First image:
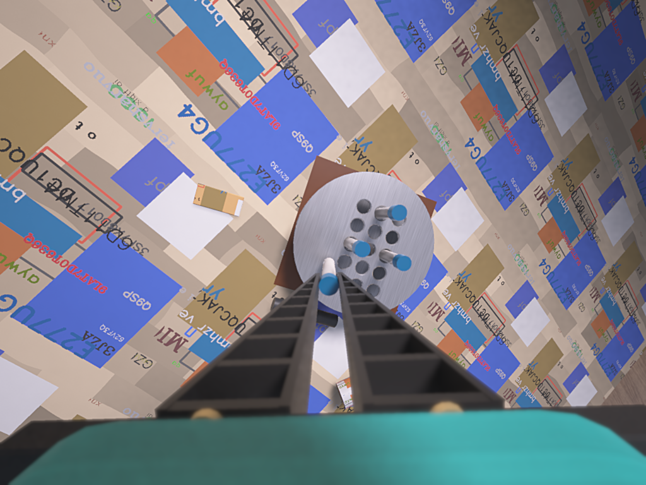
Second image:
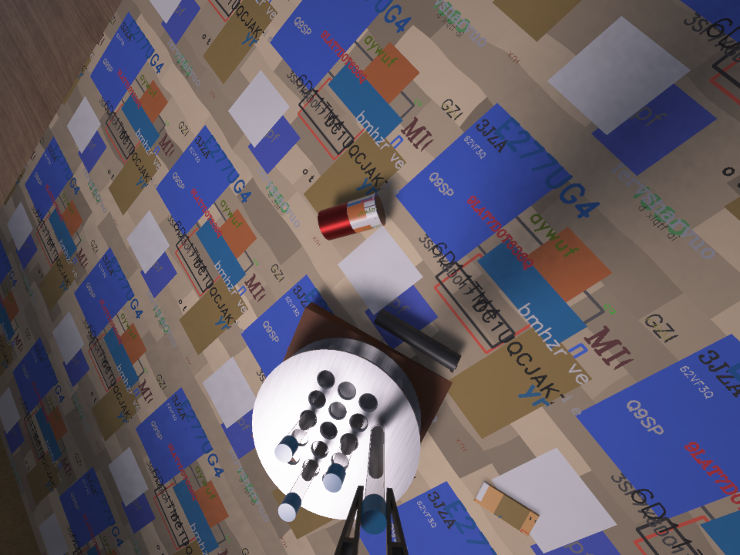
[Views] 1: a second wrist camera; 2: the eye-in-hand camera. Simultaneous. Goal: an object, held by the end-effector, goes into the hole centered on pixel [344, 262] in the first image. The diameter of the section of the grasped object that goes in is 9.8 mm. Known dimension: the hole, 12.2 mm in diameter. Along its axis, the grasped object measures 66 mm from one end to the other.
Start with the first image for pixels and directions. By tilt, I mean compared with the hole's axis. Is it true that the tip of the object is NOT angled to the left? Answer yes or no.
yes

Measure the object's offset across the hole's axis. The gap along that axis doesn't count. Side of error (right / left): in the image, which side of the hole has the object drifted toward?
Left

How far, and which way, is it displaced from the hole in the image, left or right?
14.6 mm left

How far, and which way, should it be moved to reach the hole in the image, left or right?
14.6 mm right
